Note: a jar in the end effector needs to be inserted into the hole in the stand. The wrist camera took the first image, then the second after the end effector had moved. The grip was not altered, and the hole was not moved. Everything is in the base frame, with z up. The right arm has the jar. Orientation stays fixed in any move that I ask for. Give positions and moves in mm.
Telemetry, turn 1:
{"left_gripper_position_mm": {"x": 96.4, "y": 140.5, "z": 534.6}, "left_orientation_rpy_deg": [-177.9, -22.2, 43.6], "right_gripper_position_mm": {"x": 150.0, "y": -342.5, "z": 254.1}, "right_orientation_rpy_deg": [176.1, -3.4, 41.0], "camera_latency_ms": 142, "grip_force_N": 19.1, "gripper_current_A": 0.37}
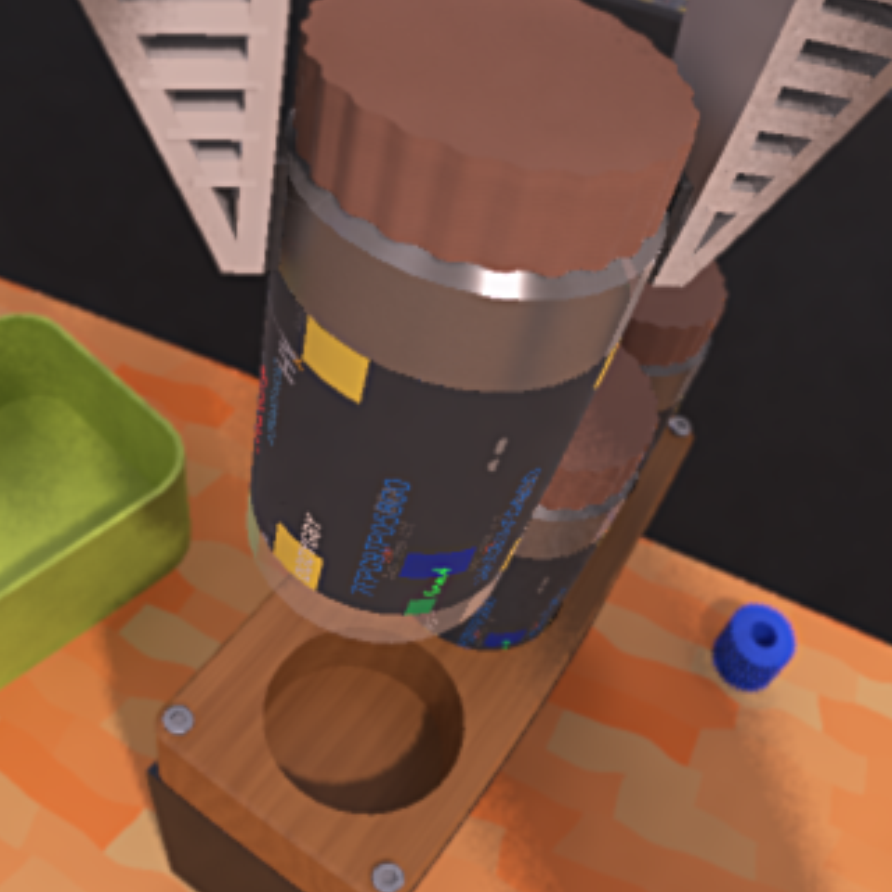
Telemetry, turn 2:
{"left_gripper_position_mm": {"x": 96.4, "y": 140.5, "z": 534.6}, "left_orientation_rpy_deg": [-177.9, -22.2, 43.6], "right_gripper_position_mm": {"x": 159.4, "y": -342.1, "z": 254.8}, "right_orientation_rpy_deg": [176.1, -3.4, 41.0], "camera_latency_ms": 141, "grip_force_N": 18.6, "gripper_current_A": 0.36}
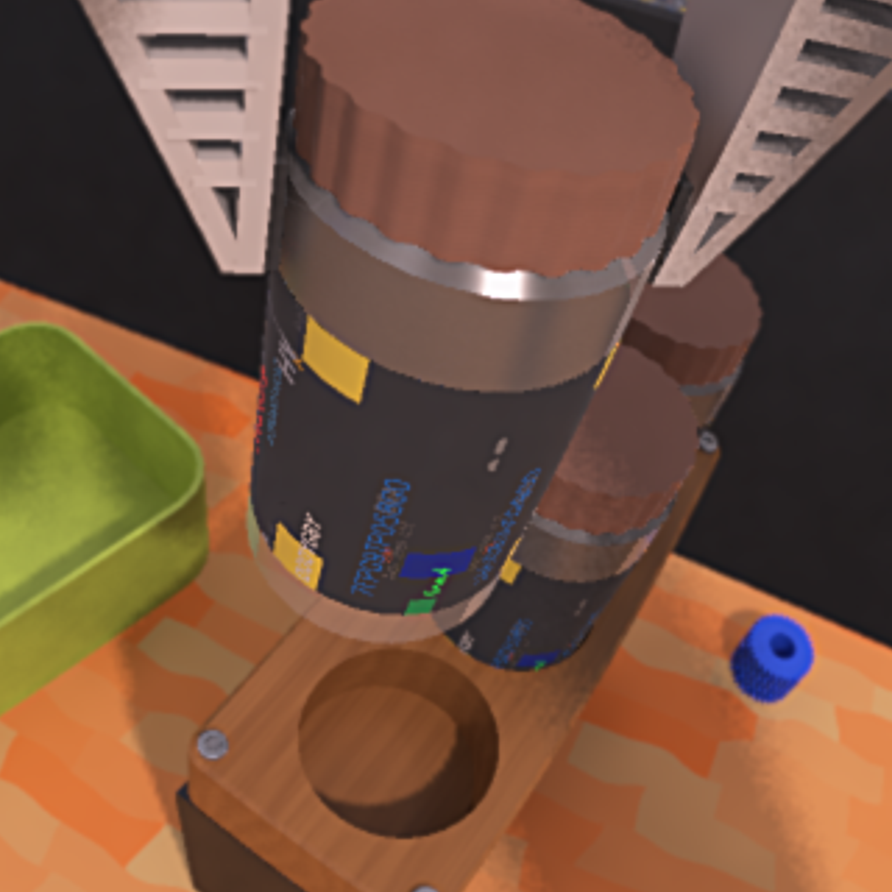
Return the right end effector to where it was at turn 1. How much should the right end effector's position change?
{"x": -9.4, "y": -0.4, "z": -0.7}
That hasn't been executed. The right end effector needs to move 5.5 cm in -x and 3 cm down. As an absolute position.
{"x": 104.4, "y": -342.1, "z": 224.8}
